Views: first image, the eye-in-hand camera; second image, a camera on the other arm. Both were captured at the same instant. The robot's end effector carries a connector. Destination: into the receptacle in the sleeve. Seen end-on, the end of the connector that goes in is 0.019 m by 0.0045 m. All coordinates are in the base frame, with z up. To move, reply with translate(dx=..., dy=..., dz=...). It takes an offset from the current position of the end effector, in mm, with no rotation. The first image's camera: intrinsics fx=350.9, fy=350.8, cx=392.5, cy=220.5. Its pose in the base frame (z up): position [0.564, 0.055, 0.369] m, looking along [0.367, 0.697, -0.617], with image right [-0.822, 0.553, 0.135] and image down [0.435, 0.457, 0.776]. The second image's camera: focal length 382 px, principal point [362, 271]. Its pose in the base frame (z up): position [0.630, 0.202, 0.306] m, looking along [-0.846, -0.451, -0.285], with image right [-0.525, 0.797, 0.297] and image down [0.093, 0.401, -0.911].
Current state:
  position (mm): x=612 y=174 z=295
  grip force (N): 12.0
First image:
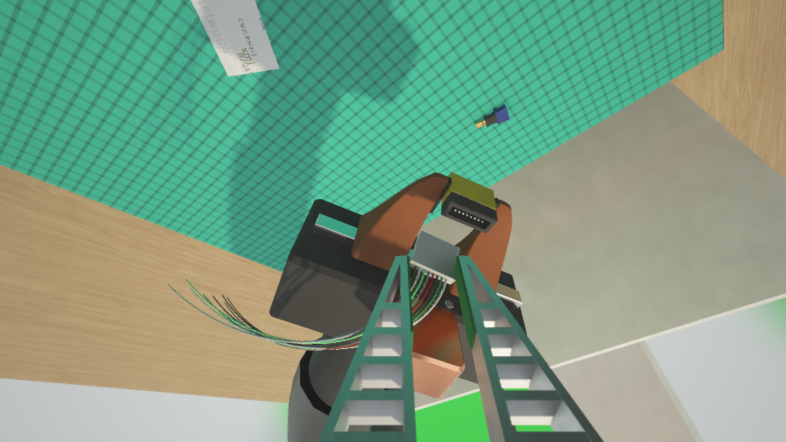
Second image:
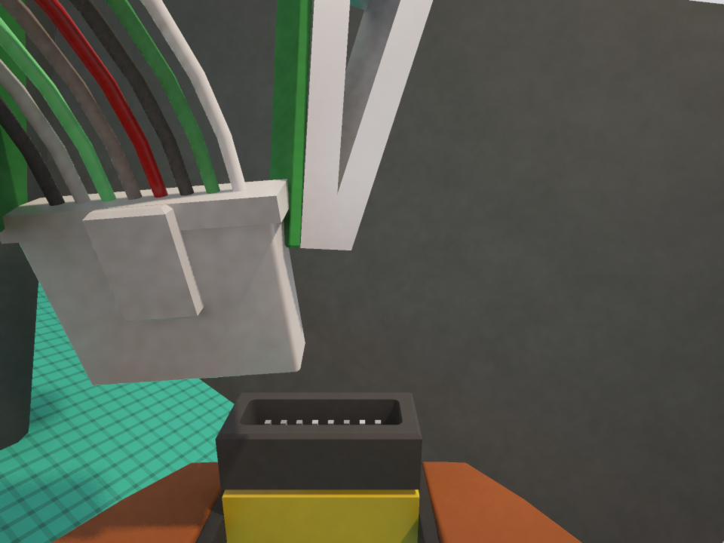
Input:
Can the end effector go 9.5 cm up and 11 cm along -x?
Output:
translate(dx=-110, dy=0, dz=95)
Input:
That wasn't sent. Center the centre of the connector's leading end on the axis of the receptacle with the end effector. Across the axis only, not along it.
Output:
translate(dx=-13, dy=3, dz=3)
